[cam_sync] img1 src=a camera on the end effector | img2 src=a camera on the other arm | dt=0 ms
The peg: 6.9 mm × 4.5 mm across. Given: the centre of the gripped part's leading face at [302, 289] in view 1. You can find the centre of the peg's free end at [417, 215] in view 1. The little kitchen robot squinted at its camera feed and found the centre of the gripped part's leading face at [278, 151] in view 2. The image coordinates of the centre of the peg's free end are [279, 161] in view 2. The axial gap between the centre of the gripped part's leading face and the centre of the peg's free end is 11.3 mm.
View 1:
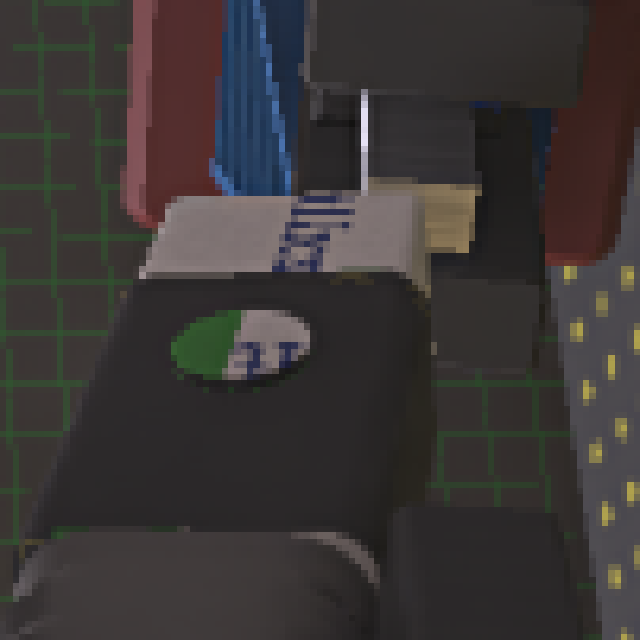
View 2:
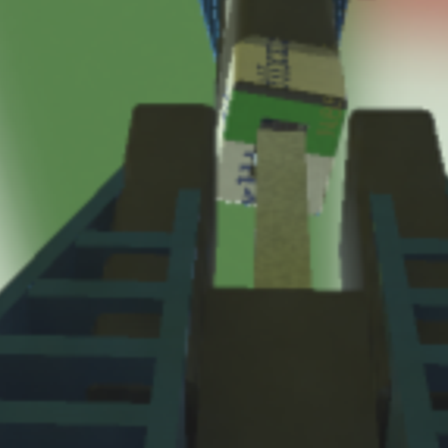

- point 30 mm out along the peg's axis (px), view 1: [420, 473]
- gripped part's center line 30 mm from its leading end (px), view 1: [217, 580]
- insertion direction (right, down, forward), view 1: [0.10, -0.53, 0.84]
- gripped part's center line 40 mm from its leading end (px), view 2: [273, 8]
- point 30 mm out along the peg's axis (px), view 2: [277, 12]
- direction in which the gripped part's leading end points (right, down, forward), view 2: [-0.01, 0.47, -0.88]
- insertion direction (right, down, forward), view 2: [-0.02, 0.55, -0.83]
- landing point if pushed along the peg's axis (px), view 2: [279, 217]
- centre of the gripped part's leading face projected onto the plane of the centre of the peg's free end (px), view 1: [309, 204]
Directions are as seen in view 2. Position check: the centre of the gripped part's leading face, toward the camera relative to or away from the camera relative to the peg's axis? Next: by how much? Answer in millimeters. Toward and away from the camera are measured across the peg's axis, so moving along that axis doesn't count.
away, 6.7 mm
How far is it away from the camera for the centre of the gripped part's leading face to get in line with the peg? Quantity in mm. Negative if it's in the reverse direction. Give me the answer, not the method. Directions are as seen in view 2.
-6.7
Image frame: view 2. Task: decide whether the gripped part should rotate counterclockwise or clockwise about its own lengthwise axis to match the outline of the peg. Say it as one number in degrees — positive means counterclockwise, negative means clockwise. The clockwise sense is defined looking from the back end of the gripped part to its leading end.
-9.5
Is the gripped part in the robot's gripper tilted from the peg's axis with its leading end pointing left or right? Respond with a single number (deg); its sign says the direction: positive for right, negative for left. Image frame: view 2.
+0.7
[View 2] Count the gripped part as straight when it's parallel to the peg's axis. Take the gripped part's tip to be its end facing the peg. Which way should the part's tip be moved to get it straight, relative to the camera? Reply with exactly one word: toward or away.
away
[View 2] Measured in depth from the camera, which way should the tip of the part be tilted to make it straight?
Away from the camera
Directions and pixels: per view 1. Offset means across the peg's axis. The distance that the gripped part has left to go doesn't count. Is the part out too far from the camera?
No
